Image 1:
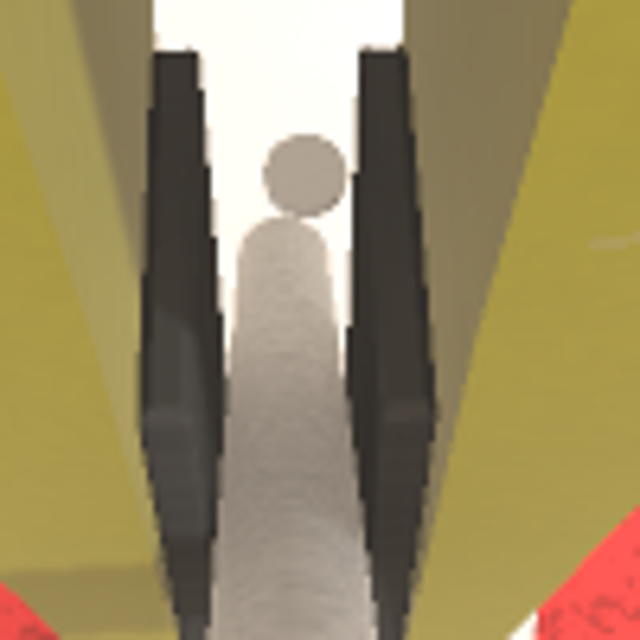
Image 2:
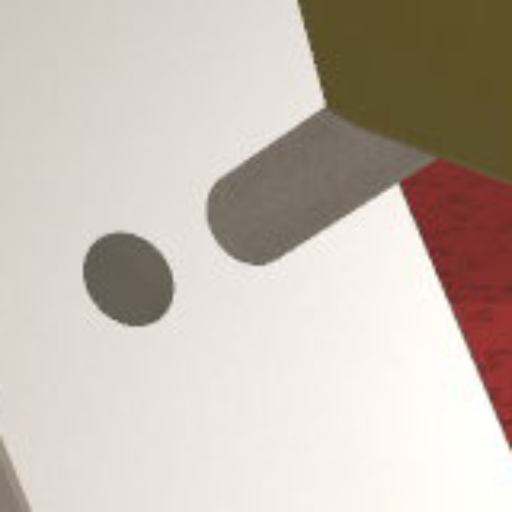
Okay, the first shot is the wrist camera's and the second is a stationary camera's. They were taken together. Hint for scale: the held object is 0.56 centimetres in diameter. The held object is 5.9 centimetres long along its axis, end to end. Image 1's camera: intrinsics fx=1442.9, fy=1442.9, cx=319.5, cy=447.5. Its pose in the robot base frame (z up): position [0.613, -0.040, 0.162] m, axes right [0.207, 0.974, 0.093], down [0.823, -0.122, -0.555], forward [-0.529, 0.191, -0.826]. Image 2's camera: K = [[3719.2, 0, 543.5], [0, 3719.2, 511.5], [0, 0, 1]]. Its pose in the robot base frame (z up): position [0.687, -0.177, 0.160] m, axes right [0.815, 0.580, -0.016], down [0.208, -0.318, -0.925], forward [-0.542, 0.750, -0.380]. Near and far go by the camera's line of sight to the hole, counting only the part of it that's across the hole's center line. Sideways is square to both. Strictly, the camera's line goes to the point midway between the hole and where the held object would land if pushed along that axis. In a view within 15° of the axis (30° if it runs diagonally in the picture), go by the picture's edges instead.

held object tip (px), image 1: (283, 259)
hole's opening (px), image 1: (305, 176)
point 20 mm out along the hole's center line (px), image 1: (311, 240)
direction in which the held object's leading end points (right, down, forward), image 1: [-0.03, -0.41, 0.91]
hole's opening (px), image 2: (128, 279)
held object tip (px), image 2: (247, 219)
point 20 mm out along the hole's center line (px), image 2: (284, 154)
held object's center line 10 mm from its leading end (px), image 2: (336, 161)
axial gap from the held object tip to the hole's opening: 16 mm
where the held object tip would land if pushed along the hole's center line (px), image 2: (122, 317)
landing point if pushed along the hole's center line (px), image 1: (282, 205)

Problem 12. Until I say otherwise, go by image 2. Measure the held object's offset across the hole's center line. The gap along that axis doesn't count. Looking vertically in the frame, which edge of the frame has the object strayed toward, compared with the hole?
The bottom edge

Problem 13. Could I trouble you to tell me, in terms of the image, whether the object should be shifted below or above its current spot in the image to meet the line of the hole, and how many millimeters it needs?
Above, 2 mm

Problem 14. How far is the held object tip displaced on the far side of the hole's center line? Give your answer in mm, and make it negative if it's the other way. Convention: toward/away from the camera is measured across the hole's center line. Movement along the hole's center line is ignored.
-2

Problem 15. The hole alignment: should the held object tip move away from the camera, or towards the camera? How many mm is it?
2 mm away

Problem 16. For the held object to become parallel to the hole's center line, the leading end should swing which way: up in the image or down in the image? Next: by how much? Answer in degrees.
2.7 degrees down

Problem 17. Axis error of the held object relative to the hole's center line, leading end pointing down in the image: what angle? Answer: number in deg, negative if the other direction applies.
-2.7
